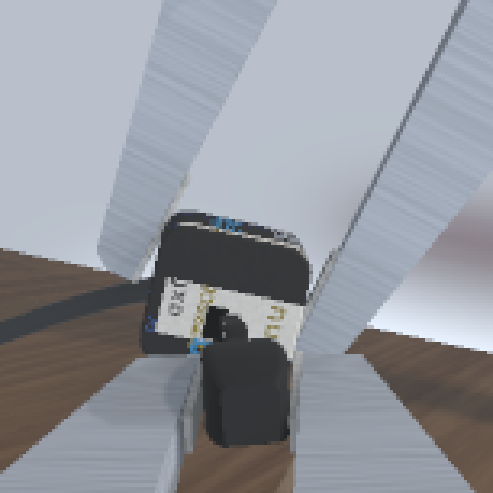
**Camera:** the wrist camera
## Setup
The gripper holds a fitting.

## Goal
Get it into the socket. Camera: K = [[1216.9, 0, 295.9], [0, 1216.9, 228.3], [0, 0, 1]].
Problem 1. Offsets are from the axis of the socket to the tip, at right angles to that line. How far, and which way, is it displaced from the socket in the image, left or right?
2.3 mm right

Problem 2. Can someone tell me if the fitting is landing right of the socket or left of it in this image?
It's landing right of it.

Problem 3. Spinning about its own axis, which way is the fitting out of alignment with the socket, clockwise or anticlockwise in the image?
It's out anticlockwise.

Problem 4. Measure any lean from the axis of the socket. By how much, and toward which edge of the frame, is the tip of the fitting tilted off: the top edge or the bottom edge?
4° toward the bottom edge

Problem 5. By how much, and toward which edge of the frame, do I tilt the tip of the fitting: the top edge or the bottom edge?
4° toward the top edge

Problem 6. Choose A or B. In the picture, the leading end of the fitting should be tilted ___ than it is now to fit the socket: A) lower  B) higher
B

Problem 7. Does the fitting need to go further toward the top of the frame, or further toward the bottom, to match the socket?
Further toward the bottom
